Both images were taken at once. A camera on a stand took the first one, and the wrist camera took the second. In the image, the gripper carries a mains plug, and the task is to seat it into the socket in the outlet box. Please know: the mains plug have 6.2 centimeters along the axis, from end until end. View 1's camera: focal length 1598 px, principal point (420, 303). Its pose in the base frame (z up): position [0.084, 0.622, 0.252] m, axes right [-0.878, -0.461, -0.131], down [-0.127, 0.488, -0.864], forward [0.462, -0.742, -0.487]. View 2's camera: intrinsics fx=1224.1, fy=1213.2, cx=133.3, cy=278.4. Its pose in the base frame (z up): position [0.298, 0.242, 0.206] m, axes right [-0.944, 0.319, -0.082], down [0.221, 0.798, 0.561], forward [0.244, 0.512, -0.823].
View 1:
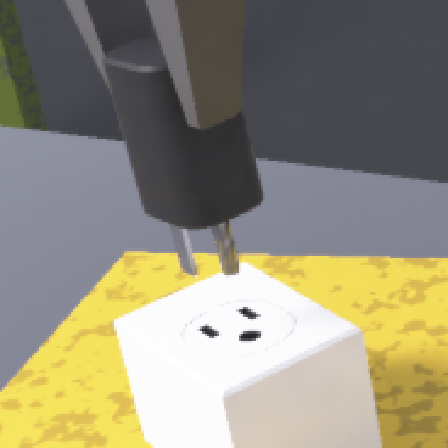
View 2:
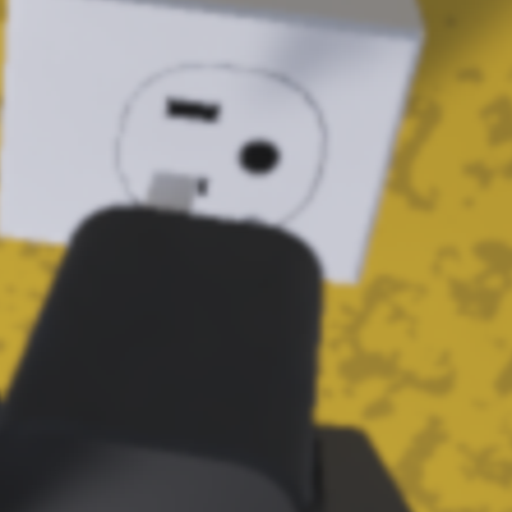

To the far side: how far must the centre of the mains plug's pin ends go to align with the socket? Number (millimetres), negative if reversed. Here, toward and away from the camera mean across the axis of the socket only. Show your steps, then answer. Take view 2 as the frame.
View 2: tip at (209, 221), socket at (220, 152)
View 1: tip at (220, 268), socket at (238, 328)
Let g be the gap along the axis, d the offset away from view 2's camera, and s the offset to the right in view 2
s ≈ -1.1 mm
In view 2 it looks 9.7 mm out along the axis: 0.47 g + 0.88 d + 0.01 s = 9.7
In view 1 it looks 16.5 mm out along the axis: 0.88 g - 0.25 d - 0.41 s = 16.5
Solving: g = 18.6 mm, d = 1.1 mm
=> -1.1
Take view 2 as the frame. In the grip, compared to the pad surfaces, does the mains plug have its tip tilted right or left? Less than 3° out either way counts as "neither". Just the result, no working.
right
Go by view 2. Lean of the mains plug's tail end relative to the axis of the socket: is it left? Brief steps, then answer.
Tip at (209, 221)
50 mm back along its center line: (153, 457)
If it were straight, that would be at (194, 466)
The difference has a component of 41.7 px left
At about 9.46 px/mm, that's 41.7 / 9.46 = 4.4 mm
Its tail end leans asin(4.4 / 50) = 5° that way, so its tip points right
=> yes
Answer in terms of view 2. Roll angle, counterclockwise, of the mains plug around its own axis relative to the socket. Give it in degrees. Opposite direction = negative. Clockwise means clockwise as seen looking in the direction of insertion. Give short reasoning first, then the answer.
Across its tip, its midline runs from (151, 212) to (267, 229)
Matched to the socket, that would run from (151, 210) to (267, 231)
So it's rolled about 2° counterclockwise
=> 2
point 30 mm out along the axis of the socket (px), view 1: (217, 230)
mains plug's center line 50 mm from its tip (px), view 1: (174, 91)
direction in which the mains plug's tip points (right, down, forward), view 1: [0.18, 0.89, 0.42]
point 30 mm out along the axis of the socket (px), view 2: (215, 260)
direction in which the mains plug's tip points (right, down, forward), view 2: [0.17, -0.54, 0.82]
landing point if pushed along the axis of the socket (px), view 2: (213, 157)
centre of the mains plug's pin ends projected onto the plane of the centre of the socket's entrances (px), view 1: (233, 328)
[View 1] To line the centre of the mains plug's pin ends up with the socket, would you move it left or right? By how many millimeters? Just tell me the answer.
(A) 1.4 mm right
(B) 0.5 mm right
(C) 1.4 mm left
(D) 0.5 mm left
A
